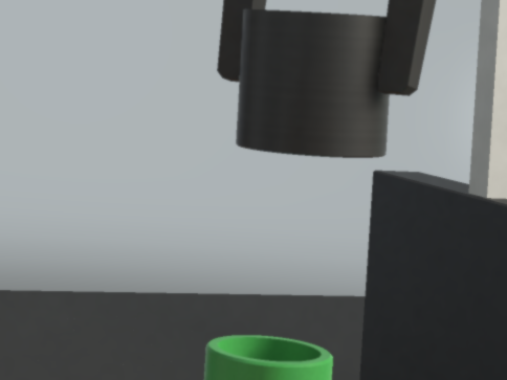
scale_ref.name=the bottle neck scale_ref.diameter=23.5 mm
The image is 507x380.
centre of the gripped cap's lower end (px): (310, 150)
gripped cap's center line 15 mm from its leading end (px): (314, 72)
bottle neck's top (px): (269, 349)
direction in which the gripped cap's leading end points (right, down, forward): [-0.06, 1.00, 0.01]
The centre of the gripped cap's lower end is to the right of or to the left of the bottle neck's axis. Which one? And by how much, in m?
0.0053 m right
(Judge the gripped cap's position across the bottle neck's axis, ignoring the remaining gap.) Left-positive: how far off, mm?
-5.3 mm
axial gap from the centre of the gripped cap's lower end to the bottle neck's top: 0.0371 m
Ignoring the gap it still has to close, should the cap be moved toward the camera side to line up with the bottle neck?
Yes
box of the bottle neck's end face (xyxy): [209, 335, 330, 364]
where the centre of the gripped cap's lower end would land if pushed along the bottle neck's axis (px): (297, 342)
